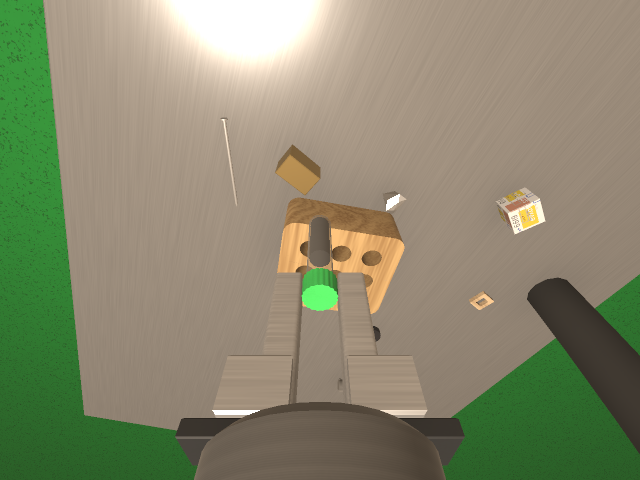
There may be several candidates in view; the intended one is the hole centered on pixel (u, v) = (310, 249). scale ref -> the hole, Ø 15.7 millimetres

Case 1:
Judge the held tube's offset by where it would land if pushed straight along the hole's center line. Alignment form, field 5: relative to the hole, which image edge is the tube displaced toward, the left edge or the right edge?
Right edge
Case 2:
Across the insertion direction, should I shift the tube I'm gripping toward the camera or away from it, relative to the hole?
I should shift it away from the camera.
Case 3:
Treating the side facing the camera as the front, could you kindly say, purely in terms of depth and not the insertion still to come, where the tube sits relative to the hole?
In front of it
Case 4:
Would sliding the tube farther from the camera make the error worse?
No
